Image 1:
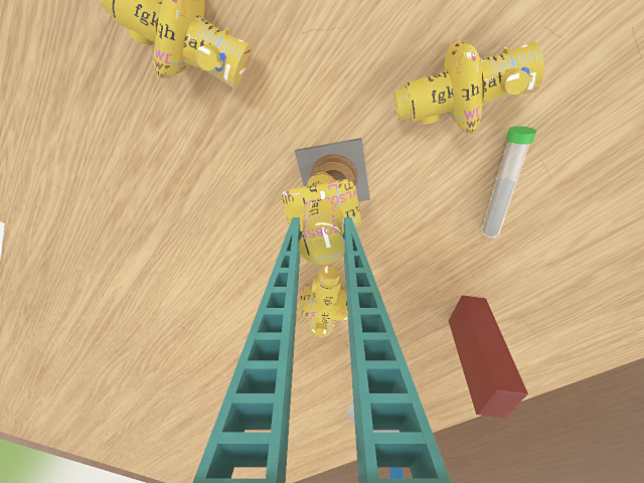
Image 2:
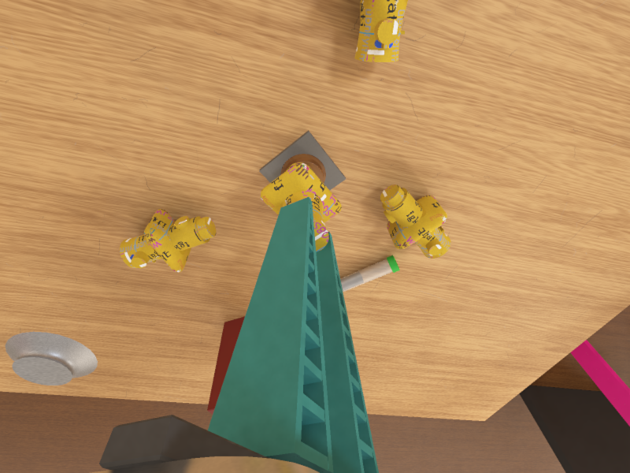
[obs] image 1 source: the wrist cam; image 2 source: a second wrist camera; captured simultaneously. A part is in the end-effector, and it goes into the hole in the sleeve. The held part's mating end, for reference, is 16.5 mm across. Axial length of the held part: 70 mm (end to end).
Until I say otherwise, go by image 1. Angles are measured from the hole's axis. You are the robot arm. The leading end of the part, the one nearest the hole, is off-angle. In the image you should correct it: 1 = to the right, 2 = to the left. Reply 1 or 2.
1
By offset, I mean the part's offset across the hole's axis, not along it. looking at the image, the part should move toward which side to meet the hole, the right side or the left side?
the right side
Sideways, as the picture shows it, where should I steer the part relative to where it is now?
Further right
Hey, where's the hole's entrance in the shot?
[333, 182]
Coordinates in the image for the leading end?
[322, 182]
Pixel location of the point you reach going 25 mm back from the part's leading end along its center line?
[322, 201]
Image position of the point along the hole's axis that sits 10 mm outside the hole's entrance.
[332, 189]
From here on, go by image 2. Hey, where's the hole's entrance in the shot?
[303, 180]
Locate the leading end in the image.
[298, 172]
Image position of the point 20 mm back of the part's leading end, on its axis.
[300, 187]
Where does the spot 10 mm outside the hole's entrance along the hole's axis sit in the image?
[304, 187]
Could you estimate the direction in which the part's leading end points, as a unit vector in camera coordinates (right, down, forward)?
[-0.08, -0.65, 0.76]
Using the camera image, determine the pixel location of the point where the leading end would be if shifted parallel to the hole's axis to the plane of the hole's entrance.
[298, 172]
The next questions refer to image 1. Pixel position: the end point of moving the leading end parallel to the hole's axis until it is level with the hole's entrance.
[322, 182]
